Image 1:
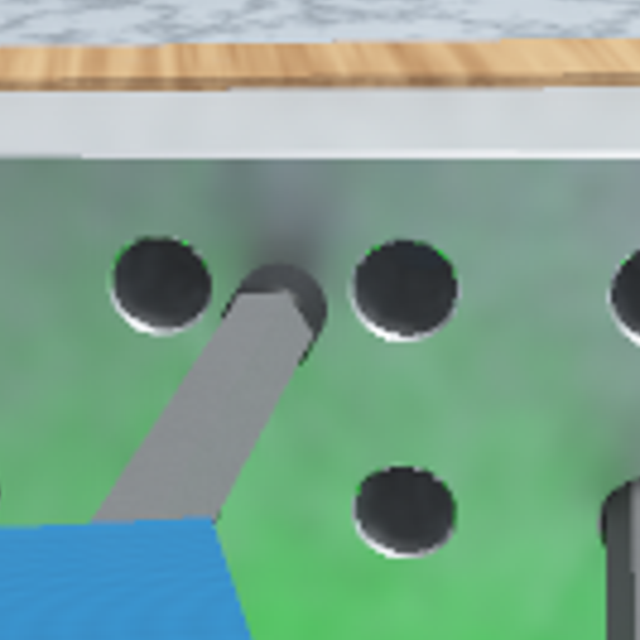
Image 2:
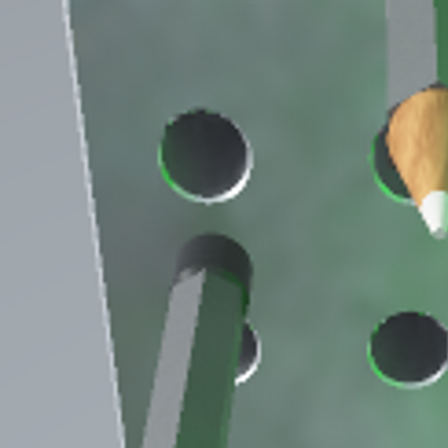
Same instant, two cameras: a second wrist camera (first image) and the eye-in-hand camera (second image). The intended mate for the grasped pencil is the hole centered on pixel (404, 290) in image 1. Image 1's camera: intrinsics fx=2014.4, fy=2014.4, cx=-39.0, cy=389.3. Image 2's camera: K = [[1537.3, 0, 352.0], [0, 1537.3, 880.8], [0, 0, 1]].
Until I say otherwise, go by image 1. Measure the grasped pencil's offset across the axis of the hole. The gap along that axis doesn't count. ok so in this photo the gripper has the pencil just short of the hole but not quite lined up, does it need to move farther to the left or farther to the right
farther to the right

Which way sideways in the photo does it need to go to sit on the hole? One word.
right

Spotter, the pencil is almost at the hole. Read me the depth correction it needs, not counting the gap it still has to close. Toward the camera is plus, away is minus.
+4 mm

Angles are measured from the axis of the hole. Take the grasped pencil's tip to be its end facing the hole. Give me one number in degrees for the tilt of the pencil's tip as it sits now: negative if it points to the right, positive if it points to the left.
-3°

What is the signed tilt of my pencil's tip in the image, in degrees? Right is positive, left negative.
3°
